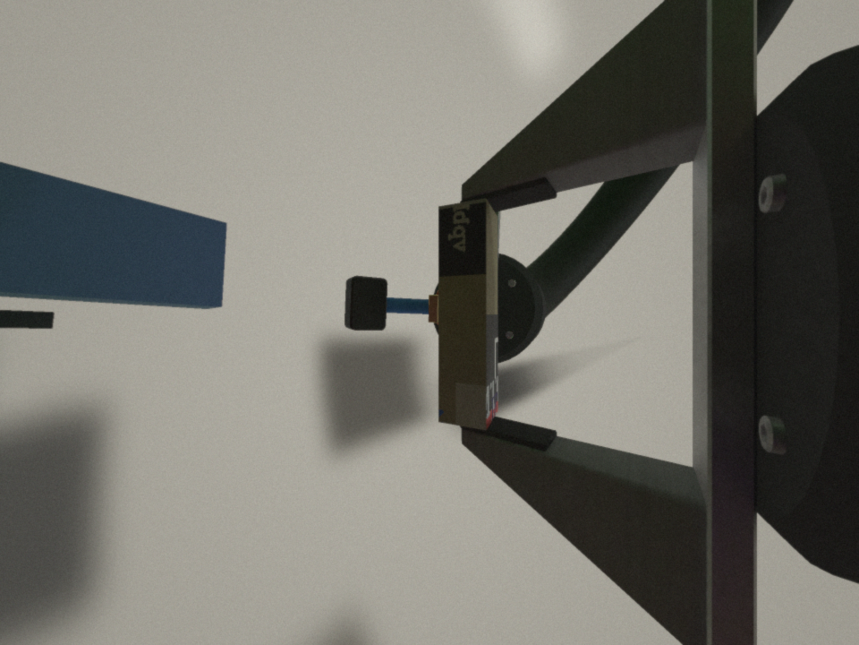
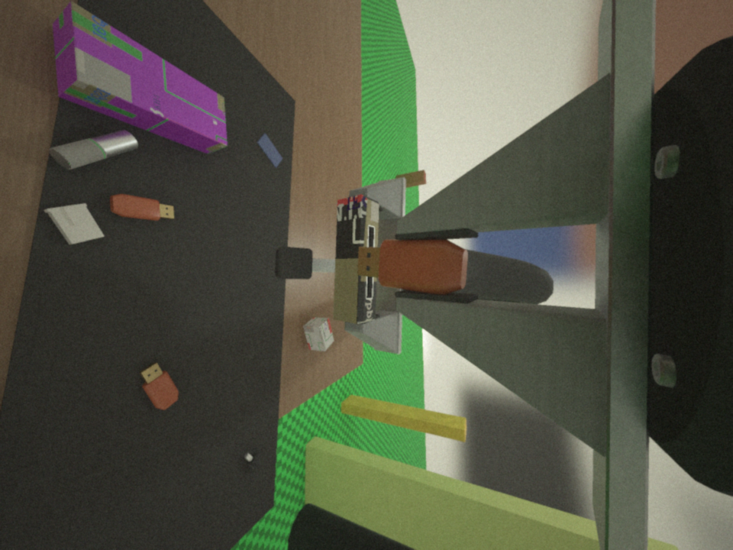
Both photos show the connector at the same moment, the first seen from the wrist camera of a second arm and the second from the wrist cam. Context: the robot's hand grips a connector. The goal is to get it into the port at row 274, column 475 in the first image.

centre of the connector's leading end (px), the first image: (433, 308)
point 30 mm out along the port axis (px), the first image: (492, 283)
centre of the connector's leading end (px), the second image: (361, 261)
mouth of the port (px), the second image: (369, 286)
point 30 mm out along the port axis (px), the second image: (422, 290)
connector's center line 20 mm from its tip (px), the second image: (402, 264)
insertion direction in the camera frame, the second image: [-0.79, -0.01, 0.61]
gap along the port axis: 11.4 mm
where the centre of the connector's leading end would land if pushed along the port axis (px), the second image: (341, 261)
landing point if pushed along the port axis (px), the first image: (421, 308)
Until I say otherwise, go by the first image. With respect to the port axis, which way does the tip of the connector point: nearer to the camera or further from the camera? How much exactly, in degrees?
1° nearer
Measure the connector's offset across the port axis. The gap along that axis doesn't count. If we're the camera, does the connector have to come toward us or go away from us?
toward us
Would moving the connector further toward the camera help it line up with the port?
Yes
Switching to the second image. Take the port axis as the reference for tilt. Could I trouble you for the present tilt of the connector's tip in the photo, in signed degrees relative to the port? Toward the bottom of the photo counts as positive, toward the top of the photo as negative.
-4°
